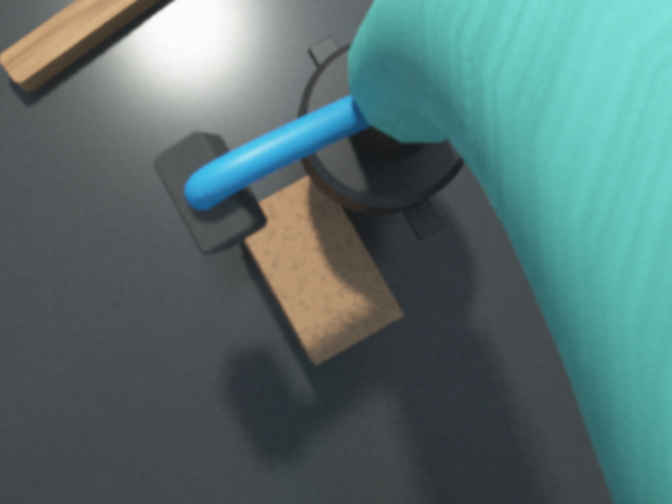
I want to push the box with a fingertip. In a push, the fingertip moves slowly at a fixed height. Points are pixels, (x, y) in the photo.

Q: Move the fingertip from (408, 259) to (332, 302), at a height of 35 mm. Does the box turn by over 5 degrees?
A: Yes
